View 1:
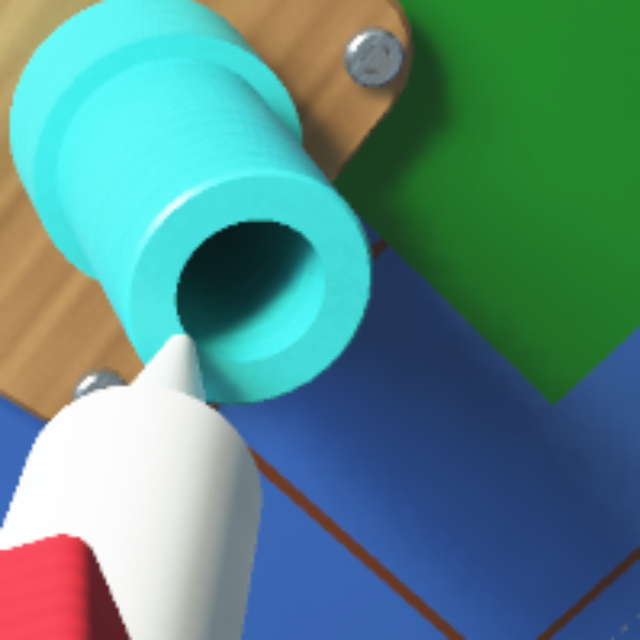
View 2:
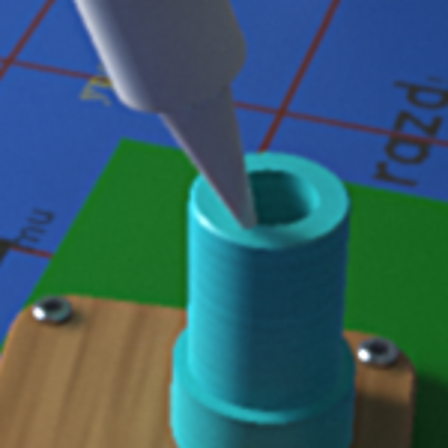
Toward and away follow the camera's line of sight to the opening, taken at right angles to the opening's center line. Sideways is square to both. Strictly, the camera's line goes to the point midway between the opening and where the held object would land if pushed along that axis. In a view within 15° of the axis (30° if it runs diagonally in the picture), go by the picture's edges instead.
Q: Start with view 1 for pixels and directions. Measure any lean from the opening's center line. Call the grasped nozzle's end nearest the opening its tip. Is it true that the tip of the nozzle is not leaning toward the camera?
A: Yes
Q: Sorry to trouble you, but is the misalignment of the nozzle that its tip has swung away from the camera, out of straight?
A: Yes
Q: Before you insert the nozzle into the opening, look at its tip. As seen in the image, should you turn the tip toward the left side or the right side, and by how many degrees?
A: The left side, 15 degrees
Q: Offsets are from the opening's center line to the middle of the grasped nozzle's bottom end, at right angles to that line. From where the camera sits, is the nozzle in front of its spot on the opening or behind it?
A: behind
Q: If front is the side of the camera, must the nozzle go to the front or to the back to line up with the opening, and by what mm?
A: To the front, 0.7 mm.
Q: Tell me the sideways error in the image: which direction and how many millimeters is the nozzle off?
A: Left, 6.7 mm
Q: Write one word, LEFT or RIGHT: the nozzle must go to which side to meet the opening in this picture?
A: RIGHT
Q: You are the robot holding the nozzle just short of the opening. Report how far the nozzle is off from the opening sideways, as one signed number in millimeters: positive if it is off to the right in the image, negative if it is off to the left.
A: -6.7 mm
